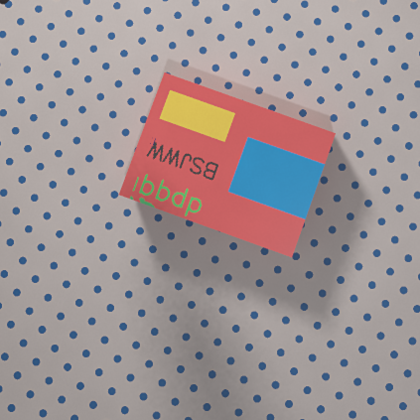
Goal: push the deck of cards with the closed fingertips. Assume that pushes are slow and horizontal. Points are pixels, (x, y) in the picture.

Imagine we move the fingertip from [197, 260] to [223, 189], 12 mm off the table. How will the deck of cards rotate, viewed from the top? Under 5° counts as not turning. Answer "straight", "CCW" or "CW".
straight
